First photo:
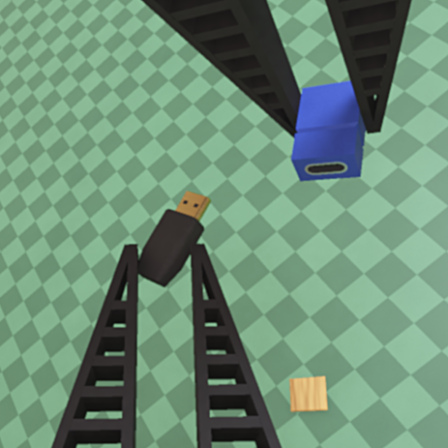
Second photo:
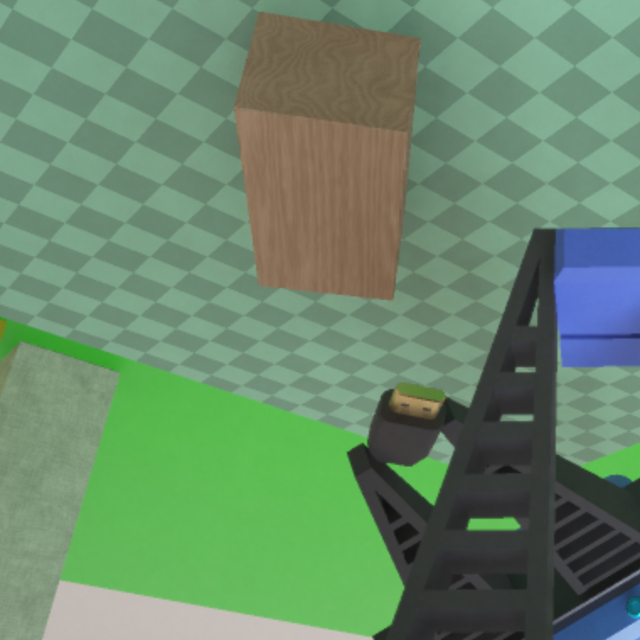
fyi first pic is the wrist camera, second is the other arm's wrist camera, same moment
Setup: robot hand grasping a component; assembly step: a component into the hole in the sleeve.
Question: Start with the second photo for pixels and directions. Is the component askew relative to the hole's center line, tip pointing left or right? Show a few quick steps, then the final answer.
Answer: Tip at (420, 391)
20 mm back along its center line: (399, 439)
If it were straight, that would be at (439, 446)
The difference has a component of 38.4 px left
At about 5.65 px/mm, that's 38.4 / 5.65 = 6.8 mm
Its rear end leans asin(6.8 / 20) = 20° that way, so its tip points right
Answer: Right
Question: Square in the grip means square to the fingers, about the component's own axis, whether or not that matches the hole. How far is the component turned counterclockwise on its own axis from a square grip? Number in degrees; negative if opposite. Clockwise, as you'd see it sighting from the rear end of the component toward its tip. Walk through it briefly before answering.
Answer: Across its tip, its midline runs from (395, 386) to (445, 396)
Square in the fingers, that would run from (397, 400) to (443, 383)
So it's rolled about 34° counterclockwise
Answer: 34
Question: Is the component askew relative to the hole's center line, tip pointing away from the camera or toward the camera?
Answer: Toward
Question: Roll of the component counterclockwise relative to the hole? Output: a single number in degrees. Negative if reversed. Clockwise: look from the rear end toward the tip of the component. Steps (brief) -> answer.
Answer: Across its tip, its midline runs from (395, 386) to (445, 396)
Matched to the hole, that would run from (395, 387) to (445, 395)
So it's rolled about 2° counterclockwise
Answer: 2
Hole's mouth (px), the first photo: (325, 168)
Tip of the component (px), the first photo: (199, 195)
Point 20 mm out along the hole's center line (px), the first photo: (316, 240)
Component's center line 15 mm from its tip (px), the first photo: (170, 244)
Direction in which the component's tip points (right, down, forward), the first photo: [0.49, -0.86, 0.15]
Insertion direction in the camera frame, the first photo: [0.21, -0.90, 0.37]
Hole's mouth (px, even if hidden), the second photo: (610, 341)
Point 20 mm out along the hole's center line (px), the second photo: (611, 402)
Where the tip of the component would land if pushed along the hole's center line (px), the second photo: (411, 365)
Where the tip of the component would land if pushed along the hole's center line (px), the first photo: (205, 169)
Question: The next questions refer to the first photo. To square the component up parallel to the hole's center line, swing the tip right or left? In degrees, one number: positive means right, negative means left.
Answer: -18
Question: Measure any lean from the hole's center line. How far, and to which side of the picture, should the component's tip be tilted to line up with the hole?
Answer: 18° to the left
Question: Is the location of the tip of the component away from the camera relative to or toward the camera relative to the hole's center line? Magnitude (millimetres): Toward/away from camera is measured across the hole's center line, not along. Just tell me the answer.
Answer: Away, 8.6 mm
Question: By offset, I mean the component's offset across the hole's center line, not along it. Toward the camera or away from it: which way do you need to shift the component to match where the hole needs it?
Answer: Toward
